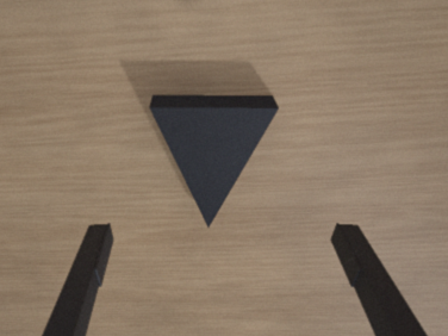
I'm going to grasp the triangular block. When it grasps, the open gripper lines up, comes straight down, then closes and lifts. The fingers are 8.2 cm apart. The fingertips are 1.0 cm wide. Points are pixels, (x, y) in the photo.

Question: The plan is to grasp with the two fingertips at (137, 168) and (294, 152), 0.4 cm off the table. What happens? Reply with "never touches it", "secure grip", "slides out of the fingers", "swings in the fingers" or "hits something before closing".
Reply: secure grip
